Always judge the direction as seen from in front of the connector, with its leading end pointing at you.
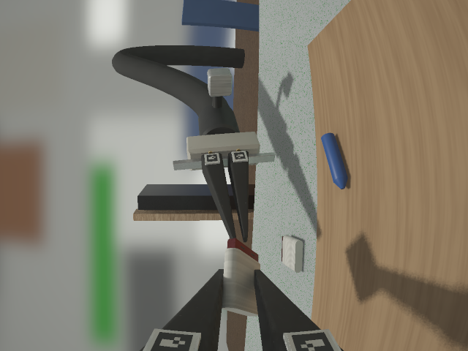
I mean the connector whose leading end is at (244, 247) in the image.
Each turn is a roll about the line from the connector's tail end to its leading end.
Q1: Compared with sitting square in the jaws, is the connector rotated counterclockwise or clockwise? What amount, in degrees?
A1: 31° clockwise
